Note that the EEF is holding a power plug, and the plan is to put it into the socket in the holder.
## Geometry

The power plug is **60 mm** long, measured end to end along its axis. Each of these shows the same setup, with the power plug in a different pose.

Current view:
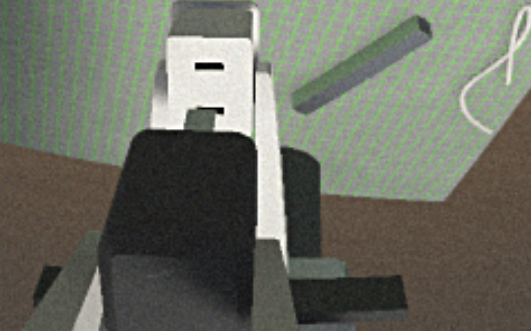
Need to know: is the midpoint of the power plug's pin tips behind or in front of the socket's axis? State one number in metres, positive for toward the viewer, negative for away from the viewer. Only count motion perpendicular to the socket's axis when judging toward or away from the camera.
0.0000

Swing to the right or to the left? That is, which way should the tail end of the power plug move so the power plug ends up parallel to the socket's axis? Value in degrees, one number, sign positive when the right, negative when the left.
0

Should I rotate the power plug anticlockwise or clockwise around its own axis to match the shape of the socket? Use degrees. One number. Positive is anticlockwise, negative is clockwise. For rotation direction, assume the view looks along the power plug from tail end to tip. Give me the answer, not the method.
0
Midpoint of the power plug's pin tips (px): (202, 135)
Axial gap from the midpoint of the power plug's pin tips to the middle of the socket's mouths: 0.0241 m

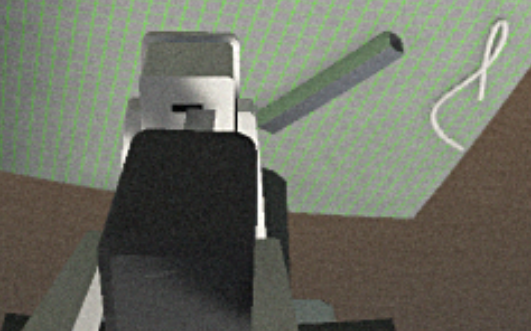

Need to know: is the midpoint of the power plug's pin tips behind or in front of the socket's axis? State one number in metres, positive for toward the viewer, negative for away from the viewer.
-0.0002

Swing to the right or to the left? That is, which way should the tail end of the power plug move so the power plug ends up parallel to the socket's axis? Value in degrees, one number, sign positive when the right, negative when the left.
3

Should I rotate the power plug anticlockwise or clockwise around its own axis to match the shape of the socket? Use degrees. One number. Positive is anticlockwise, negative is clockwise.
0
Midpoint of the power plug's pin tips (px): (202, 135)
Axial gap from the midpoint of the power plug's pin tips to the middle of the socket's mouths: 0.0003 m

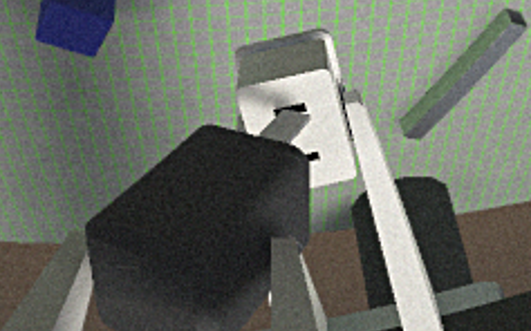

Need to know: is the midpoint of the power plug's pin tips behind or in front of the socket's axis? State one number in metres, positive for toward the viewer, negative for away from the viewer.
0.0002

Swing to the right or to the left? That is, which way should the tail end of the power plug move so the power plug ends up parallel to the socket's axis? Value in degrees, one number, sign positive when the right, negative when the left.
26

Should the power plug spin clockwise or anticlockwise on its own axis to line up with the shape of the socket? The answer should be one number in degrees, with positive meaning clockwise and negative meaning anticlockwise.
-15
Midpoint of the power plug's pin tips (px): (297, 138)
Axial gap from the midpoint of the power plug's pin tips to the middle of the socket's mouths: 0.0020 m
